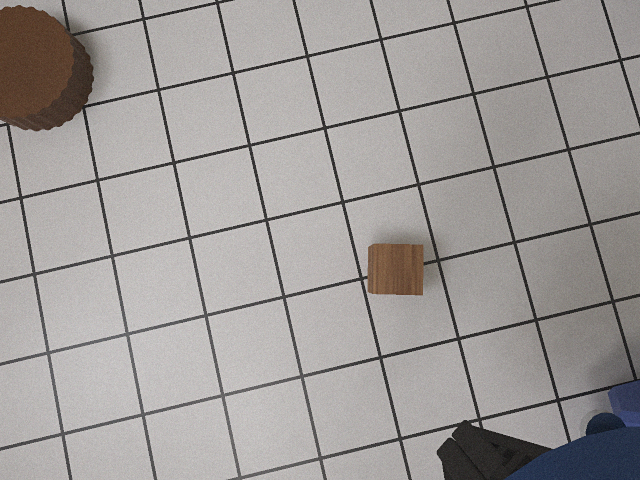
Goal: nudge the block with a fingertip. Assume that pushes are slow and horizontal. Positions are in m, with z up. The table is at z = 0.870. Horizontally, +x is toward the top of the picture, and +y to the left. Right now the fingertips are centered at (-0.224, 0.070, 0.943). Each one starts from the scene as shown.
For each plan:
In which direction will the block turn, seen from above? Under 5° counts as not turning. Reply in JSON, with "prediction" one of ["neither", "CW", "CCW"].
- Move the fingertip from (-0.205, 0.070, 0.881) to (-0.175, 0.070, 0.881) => {"prediction": "CCW"}
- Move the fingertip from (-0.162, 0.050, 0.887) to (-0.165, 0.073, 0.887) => {"prediction": "CCW"}
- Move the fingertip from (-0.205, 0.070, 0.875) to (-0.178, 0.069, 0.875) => {"prediction": "CCW"}
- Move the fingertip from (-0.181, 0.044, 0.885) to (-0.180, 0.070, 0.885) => {"prediction": "CW"}
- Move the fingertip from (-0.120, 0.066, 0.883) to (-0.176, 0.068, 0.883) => {"prediction": "CW"}
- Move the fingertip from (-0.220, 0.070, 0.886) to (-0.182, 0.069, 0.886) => {"prediction": "CCW"}
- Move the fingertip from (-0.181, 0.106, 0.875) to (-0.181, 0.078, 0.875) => {"prediction": "CCW"}
